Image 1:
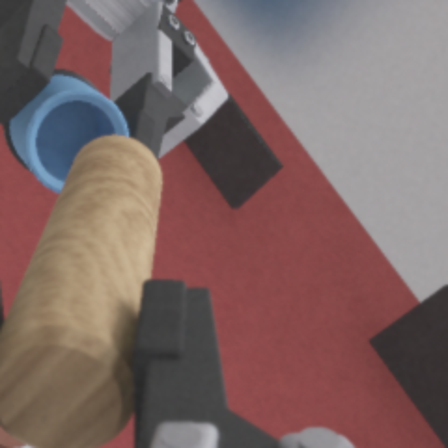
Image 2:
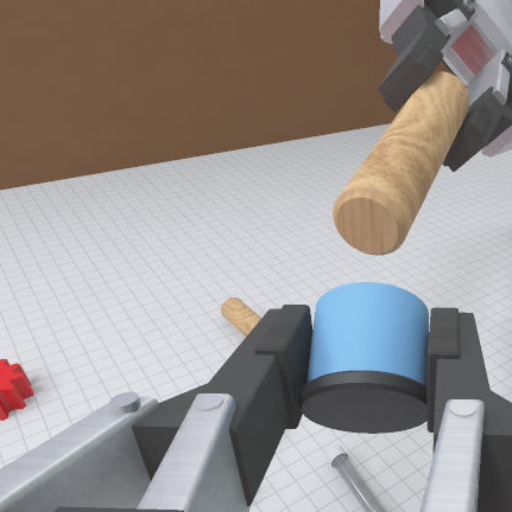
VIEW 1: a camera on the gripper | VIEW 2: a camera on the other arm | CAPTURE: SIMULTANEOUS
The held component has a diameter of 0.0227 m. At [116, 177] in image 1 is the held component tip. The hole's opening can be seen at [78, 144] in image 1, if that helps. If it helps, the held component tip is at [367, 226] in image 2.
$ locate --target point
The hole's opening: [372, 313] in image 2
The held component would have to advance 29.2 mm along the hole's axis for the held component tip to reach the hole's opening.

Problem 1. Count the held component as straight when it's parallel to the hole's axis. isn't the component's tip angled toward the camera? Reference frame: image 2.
yes

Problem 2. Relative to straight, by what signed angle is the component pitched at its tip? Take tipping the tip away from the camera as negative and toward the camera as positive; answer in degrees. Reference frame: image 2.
+15°

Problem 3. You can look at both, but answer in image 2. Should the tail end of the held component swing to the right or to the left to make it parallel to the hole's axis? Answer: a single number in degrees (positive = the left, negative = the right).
16

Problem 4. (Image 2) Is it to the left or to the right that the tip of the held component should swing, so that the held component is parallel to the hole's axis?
right
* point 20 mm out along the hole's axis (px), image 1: [97, 162]
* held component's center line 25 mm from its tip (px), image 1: [107, 214]
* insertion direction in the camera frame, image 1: [-0.33, -0.44, 0.84]
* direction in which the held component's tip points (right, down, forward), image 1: [0.04, -0.51, 0.86]
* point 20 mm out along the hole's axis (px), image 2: [376, 252]
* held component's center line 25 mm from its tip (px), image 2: [392, 185]
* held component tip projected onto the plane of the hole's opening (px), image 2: [361, 312]
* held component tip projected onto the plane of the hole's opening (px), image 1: [87, 150]
